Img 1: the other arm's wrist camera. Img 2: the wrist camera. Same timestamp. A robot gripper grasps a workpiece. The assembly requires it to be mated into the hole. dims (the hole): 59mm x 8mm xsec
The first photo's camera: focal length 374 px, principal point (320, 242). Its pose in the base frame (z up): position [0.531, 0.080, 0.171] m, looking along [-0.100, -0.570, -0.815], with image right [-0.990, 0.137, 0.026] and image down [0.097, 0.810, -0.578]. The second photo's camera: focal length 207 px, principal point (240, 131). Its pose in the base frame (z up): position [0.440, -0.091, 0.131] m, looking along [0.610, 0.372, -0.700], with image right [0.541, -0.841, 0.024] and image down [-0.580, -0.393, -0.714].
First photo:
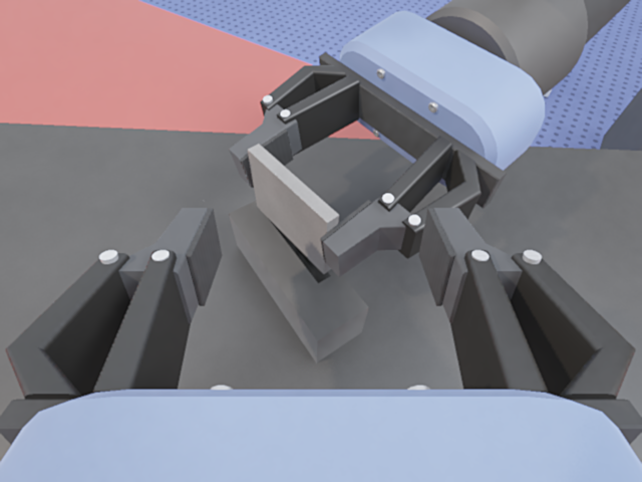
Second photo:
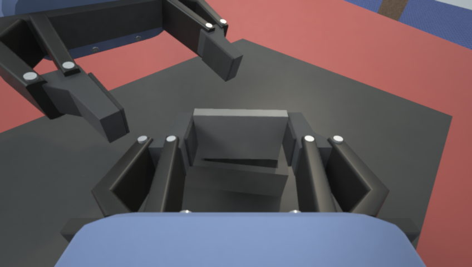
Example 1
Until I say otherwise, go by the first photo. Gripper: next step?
Turn the workpiece 6° clockwise, as seen from its top. Then slide it straight in.
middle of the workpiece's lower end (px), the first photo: (293, 235)
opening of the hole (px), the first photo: (294, 240)
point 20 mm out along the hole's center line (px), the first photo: (292, 217)
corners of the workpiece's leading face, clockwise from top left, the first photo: (257, 206), (266, 201), (333, 267), (323, 274)
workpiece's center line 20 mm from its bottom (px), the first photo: (292, 211)
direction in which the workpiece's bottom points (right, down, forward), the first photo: [-0.03, 0.58, 0.82]
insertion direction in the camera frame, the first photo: [-0.03, 0.58, 0.82]
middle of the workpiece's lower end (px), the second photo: (239, 155)
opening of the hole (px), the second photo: (239, 160)
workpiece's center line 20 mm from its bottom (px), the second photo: (240, 137)
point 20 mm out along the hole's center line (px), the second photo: (240, 142)
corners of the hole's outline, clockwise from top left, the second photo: (203, 152), (277, 159), (278, 168), (200, 160)
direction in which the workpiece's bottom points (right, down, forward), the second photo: [-0.02, 0.71, 0.70]
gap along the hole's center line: 5 mm
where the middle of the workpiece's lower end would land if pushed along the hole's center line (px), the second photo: (239, 159)
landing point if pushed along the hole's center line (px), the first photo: (293, 241)
